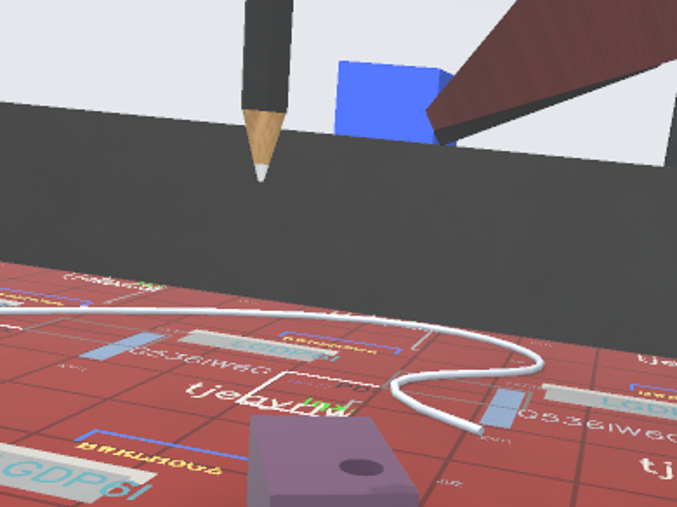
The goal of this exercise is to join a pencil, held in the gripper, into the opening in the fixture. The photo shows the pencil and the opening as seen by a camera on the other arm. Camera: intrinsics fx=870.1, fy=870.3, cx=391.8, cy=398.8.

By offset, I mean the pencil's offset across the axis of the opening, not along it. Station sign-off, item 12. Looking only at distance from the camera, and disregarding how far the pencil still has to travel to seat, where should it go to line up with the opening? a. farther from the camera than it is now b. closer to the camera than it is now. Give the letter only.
a
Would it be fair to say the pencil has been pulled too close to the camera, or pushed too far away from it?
pulled
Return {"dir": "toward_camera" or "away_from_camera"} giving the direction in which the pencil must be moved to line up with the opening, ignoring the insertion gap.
{"dir": "away_from_camera"}
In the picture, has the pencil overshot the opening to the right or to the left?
It has overshot to the left.
